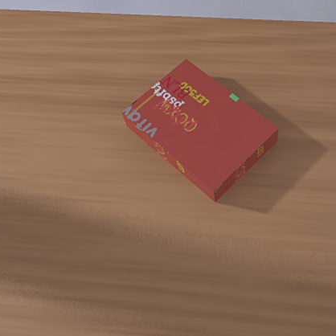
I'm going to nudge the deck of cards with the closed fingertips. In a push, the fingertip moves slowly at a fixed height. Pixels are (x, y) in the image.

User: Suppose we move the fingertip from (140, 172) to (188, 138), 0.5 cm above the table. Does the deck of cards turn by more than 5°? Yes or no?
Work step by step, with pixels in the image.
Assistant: In the image, it goes mostly right.
The center of mass is at (199, 127).
The push's line passes through the center of mass.
Pushing right, through the center of mass, slides it with almost no turn.
Answer: No
